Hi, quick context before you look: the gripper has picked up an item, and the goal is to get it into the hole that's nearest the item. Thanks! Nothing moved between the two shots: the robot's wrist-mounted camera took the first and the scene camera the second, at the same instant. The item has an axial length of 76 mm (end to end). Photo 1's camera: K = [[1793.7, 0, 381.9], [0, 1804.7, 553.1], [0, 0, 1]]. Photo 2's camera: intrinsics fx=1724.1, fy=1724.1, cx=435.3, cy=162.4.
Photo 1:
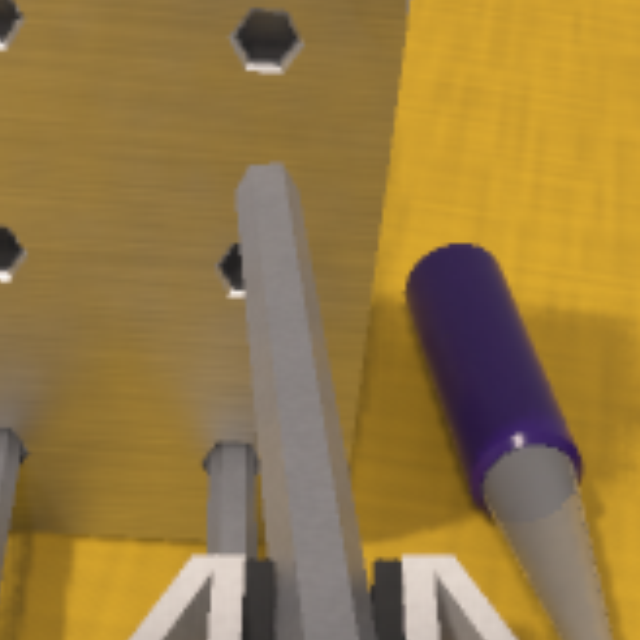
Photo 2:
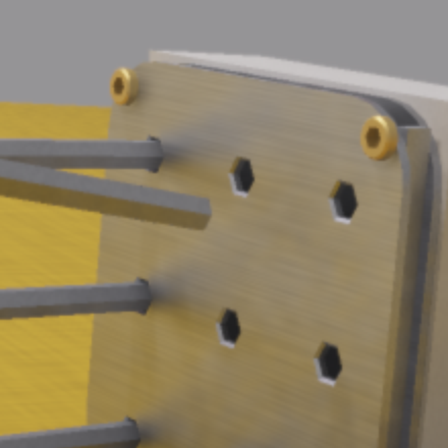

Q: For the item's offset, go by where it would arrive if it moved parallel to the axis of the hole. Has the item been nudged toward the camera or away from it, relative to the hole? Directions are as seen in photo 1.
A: Away from it

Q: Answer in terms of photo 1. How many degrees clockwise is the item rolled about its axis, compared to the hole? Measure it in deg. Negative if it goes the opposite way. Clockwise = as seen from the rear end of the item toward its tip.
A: -6

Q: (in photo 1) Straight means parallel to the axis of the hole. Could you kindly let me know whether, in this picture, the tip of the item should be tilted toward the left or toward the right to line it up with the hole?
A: The tip should be tilted toward the right.

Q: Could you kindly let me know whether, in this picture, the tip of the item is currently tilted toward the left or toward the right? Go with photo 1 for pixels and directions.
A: The tip is tilted toward the left.

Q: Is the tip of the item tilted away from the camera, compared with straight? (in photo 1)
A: Yes

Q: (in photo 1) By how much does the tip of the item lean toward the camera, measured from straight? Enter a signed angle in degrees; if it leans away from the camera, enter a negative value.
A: -9°
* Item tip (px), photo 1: [266, 189]
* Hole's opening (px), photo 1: [266, 41]
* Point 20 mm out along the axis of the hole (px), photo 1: [268, 137]
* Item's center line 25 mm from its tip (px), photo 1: [281, 302]
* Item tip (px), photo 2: [202, 214]
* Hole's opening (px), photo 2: [343, 201]
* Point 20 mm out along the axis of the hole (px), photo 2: [240, 203]
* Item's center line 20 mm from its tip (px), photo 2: [89, 193]
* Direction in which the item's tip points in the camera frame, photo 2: [0.69, 0.16, 0.71]
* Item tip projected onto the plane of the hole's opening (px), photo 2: [341, 211]
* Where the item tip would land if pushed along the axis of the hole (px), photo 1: [264, 55]

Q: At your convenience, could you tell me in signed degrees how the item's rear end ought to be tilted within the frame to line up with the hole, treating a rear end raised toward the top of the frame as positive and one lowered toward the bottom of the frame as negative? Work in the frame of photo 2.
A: -9°

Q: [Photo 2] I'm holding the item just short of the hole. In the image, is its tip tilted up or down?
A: Down
